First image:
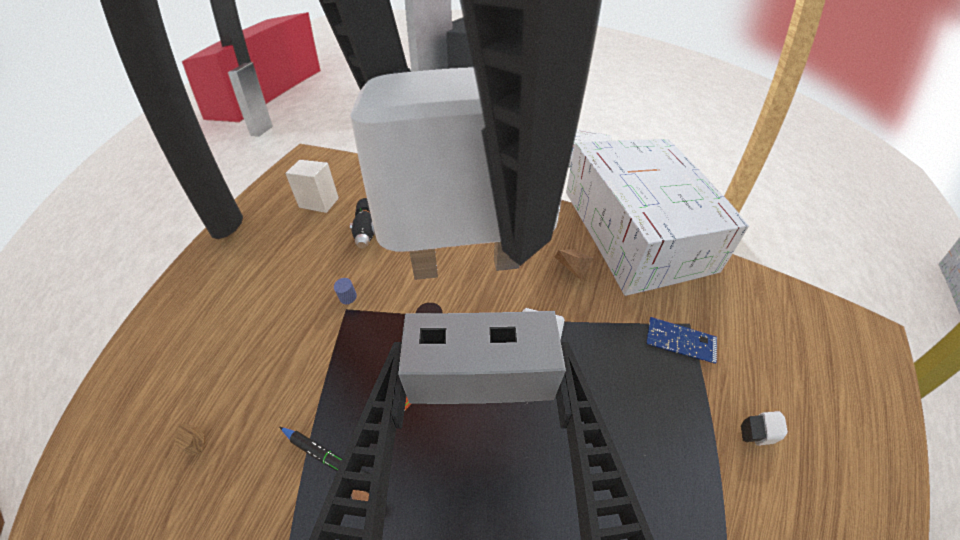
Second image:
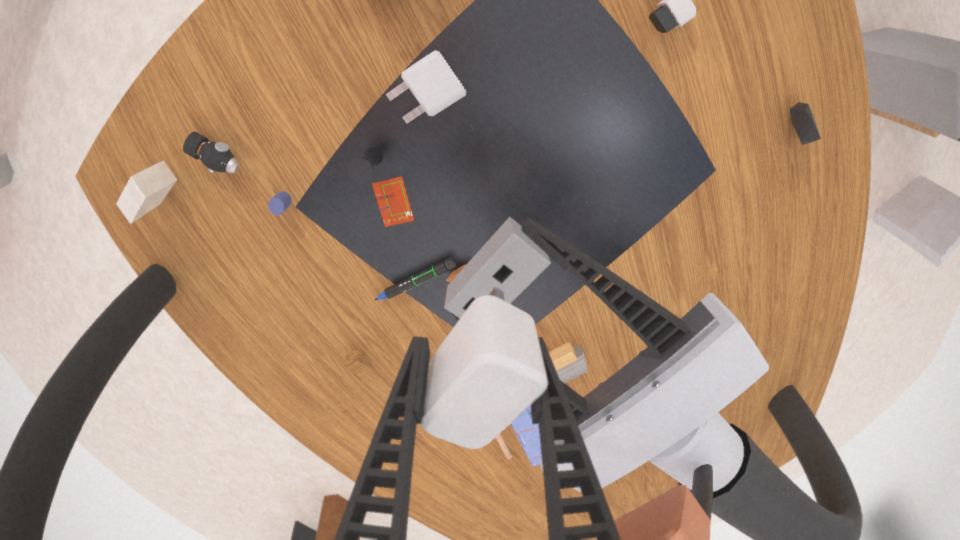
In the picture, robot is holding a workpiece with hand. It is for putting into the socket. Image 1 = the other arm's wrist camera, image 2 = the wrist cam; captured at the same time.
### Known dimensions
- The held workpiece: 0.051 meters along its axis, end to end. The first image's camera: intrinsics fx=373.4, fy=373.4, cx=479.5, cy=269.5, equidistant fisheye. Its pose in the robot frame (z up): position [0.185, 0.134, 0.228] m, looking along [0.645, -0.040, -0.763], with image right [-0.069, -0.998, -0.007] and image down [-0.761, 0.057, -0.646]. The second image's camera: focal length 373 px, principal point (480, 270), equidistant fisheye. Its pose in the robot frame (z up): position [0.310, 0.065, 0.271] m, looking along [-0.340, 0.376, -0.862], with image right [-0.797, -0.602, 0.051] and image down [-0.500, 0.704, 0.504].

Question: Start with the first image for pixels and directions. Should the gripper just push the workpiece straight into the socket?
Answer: No. Turn the workpiece 7 degrees clockwise, as seen from its tail end. Move the workpiece 5 mm to the near side. Then guide it straight in.
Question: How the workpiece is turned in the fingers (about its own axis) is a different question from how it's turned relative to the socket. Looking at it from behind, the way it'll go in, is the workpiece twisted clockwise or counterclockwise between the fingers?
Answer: clockwise
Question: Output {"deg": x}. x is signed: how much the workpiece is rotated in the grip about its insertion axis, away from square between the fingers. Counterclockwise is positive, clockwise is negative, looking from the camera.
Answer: {"deg": -32}
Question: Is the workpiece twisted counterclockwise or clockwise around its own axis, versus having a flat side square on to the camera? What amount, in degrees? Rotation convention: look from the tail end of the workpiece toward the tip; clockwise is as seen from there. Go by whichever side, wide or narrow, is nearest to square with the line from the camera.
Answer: Counterclockwise, 6 degrees
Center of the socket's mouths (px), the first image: (467, 335)
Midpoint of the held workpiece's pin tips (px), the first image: (466, 270)
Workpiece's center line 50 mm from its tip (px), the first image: (461, 87)
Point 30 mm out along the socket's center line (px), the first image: (465, 267)
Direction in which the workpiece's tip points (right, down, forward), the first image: [0.00, 0.69, 0.72]
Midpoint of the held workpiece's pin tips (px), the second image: (479, 314)
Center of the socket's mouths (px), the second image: (487, 290)
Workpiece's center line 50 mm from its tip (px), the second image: (481, 408)
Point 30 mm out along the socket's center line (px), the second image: (488, 328)
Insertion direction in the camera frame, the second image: [-0.01, -0.46, 0.89]
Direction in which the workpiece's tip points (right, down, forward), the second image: [-0.01, -0.46, 0.89]
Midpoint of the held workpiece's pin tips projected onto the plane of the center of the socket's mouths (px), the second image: (479, 284)
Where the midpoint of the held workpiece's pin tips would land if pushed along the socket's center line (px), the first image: (468, 323)
